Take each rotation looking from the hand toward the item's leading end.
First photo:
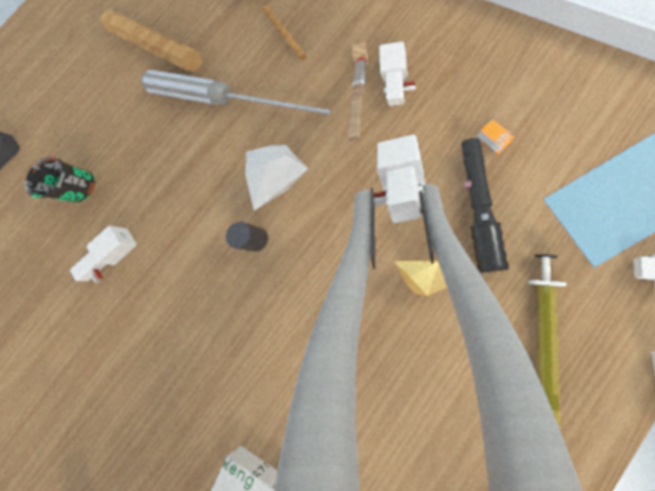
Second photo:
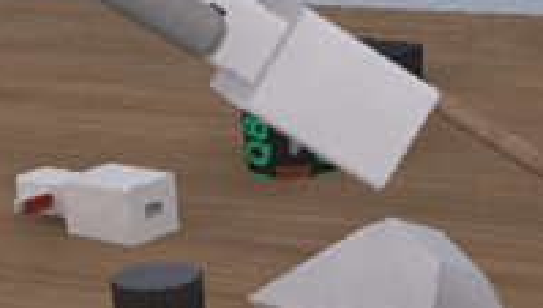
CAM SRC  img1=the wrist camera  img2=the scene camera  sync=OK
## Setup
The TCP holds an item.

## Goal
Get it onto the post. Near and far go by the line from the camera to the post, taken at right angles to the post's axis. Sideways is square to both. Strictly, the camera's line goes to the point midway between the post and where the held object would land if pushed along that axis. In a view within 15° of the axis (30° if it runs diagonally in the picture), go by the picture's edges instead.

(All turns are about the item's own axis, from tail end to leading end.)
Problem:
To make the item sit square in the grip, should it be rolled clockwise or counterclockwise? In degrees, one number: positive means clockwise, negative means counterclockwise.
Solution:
9
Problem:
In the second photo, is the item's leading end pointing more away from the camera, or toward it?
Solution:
Away
